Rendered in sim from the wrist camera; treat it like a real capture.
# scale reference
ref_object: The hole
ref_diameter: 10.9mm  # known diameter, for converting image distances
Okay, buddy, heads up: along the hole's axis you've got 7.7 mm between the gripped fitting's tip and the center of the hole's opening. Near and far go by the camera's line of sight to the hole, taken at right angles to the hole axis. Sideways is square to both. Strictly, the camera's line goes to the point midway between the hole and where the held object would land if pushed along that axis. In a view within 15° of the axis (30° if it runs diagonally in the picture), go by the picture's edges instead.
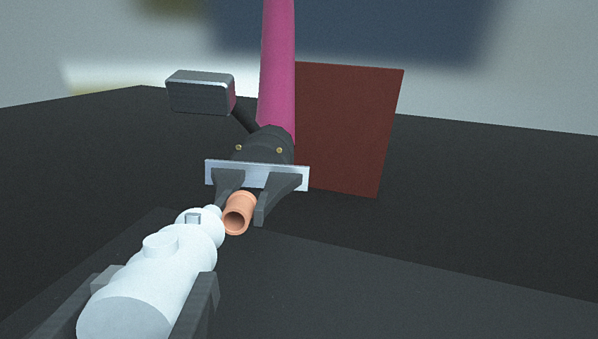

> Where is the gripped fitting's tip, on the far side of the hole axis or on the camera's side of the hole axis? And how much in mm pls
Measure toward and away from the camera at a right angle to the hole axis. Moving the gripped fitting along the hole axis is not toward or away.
2.4 mm to the camera's side
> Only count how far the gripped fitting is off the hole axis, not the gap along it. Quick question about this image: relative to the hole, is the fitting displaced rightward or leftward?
It's displaced leftward.
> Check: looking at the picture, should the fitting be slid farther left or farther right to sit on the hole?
Farther right
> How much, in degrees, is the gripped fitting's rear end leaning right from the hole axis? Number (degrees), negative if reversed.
1
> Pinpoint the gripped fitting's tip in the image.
[211, 213]
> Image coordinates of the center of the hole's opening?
[233, 222]
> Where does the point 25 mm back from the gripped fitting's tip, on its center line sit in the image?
[192, 241]
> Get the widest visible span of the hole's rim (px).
21
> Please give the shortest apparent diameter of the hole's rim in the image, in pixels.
19
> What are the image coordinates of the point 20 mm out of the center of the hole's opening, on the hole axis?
[223, 242]
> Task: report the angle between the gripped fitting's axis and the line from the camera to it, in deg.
29
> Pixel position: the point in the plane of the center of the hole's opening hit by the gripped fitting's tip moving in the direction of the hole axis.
[216, 207]
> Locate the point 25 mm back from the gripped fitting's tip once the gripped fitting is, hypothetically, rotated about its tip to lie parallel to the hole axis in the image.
[191, 241]
